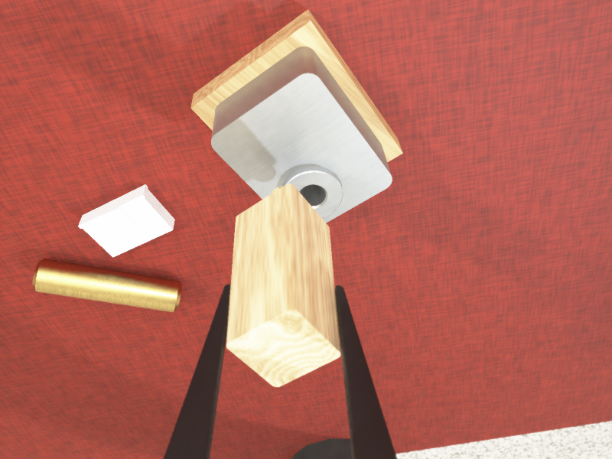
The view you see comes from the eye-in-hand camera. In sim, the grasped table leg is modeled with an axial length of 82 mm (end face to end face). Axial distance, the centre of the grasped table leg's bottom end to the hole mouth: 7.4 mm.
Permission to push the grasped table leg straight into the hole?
No. Tilt the grasped table leg's back end 4 deg to the far side, pivoting on its leading end. Shift the grasped table leg 12.4 mm right and 7.3 mm to the far side. Then guide it straight in.
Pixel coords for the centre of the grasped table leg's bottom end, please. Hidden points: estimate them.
[282, 196]
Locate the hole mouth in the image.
[312, 196]
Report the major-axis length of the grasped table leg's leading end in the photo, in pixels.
23
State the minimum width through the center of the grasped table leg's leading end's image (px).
20
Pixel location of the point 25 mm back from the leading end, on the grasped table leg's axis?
[283, 232]
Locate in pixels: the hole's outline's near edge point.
[311, 185]
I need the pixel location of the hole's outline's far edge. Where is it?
[313, 207]
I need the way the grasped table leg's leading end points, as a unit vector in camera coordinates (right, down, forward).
[-0.04, -0.59, 0.81]
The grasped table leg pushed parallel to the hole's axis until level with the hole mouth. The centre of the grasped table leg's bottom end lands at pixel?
[282, 185]
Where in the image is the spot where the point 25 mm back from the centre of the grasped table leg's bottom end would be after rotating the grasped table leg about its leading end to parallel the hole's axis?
[284, 236]
